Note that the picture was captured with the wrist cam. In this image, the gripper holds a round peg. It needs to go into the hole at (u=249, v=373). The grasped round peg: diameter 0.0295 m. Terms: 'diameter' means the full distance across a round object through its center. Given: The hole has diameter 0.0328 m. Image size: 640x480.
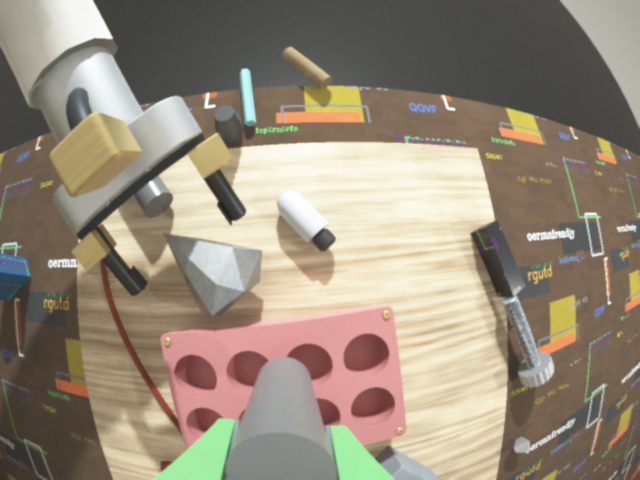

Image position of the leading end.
[284, 382]

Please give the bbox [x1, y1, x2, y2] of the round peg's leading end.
[257, 356, 311, 405]

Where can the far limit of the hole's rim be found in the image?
[242, 393]

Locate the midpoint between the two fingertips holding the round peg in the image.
[282, 428]

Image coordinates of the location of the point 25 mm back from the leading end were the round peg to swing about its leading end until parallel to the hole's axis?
[282, 397]

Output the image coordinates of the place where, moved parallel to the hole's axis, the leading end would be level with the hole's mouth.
[286, 366]

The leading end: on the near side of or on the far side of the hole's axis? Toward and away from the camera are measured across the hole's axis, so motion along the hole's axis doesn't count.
near side

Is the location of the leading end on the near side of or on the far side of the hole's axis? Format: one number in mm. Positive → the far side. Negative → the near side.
-14

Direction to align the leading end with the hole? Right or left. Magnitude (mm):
21 mm left

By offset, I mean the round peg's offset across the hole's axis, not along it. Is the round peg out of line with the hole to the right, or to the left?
right
